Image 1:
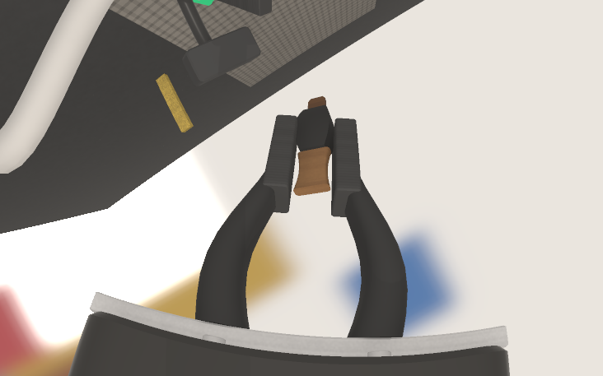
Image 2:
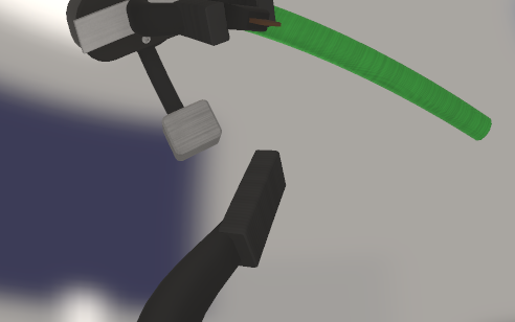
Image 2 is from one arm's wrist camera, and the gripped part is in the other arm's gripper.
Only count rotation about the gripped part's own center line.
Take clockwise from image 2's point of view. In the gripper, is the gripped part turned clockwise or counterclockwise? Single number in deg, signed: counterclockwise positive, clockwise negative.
-20
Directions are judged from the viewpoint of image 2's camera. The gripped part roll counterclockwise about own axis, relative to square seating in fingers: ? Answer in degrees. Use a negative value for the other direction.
-20
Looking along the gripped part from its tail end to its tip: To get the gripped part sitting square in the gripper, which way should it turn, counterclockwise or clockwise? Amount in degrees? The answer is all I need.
Clockwise, 20°
